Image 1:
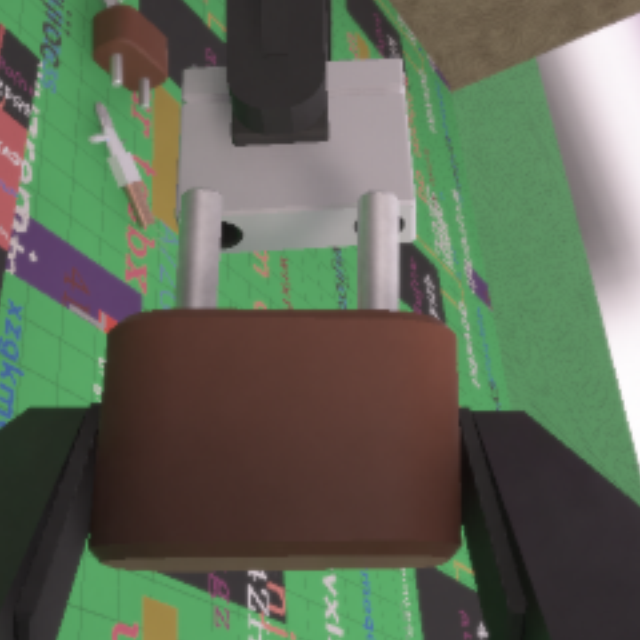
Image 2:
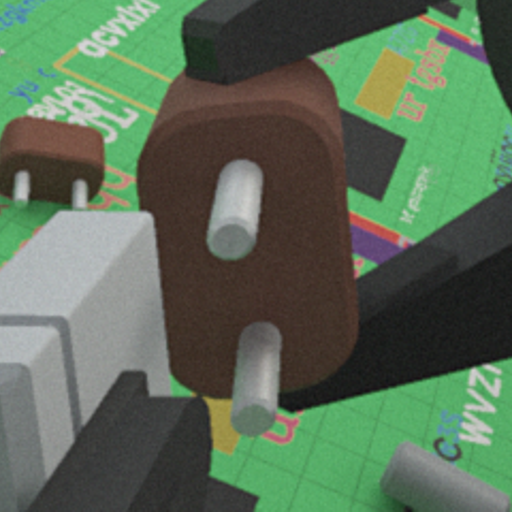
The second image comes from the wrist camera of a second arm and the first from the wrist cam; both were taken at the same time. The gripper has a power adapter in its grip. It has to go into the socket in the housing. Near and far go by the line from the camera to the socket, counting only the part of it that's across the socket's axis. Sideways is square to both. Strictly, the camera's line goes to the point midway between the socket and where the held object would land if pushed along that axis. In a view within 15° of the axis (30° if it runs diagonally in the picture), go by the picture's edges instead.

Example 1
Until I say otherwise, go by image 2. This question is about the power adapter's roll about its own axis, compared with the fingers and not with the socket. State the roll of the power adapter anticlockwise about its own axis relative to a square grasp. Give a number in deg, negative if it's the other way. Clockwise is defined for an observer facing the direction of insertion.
+2.7
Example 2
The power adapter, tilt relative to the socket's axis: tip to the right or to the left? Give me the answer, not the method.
right
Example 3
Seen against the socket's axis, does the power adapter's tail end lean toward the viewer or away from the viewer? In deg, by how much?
away, 10.6 degrees
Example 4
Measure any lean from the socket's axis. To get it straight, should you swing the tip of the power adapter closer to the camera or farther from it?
farther
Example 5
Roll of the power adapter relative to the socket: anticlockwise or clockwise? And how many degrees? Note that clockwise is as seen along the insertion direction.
clockwise, 2.7 degrees
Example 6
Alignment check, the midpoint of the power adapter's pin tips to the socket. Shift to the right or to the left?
left
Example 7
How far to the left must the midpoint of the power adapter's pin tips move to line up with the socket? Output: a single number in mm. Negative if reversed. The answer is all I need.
+9.0
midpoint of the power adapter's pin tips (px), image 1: [290, 194]
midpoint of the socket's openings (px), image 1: [298, 230]
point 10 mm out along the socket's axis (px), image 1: [300, 304]
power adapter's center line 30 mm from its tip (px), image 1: [281, 474]
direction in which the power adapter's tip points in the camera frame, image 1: [-0.02, -0.93, 0.36]
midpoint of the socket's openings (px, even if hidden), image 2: [121, 343]
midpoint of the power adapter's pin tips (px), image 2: [242, 332]
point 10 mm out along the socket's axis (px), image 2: [162, 286]
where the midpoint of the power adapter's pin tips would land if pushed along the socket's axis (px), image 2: [234, 346]
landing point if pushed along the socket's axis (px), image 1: [290, 177]
